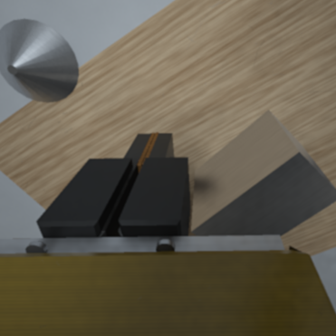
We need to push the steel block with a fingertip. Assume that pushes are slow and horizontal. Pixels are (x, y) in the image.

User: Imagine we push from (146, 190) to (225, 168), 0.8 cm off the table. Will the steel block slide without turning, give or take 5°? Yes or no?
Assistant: Yes
